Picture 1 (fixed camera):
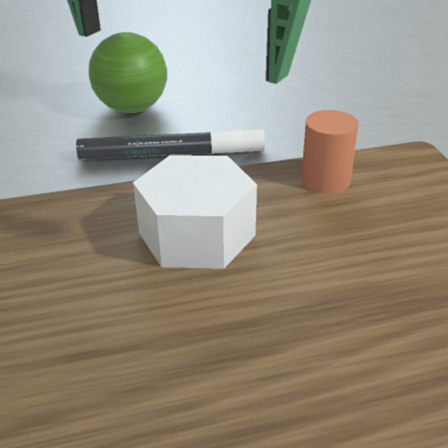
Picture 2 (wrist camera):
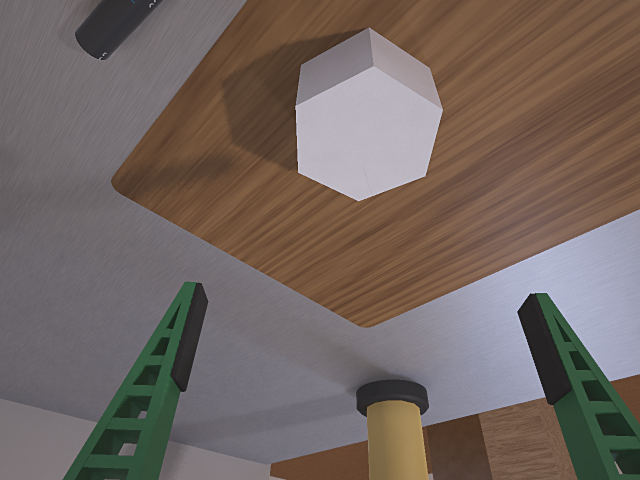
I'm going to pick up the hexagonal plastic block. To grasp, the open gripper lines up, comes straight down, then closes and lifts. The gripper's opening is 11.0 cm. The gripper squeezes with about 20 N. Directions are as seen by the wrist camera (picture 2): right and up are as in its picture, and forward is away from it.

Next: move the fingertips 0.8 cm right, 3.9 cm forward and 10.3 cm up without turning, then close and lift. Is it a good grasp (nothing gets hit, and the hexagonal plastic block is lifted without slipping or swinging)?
No.

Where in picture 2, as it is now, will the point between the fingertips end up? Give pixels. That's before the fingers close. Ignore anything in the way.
(371, 52)

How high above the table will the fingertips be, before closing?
1.6 cm
